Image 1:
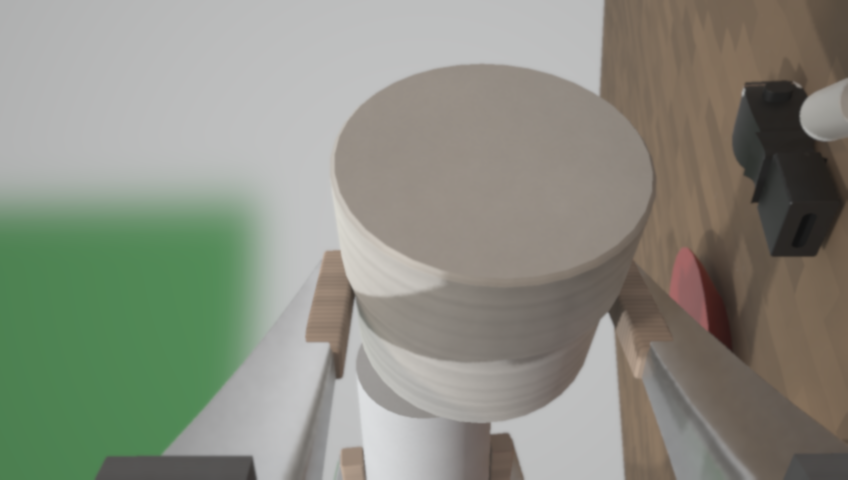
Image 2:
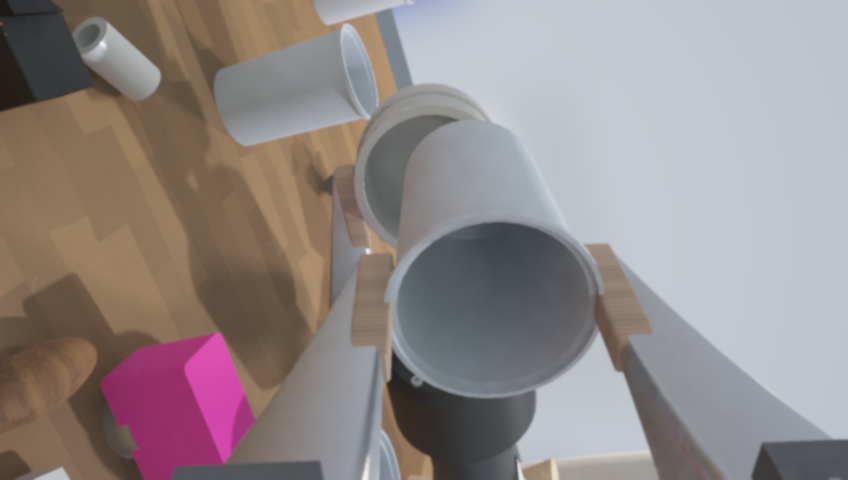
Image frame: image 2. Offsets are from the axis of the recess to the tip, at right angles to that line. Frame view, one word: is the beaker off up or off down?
up
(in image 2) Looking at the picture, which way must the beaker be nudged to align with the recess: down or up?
Down
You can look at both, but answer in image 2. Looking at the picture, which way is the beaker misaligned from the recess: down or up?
Up
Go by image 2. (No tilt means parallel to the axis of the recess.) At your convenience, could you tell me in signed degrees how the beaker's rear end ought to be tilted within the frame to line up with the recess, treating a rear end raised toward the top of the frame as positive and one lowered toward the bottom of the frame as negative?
+9°
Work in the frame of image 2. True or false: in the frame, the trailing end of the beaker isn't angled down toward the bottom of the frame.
False
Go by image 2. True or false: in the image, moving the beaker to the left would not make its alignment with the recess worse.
True
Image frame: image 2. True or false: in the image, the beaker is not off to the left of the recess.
True
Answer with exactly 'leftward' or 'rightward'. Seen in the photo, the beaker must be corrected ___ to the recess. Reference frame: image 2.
leftward
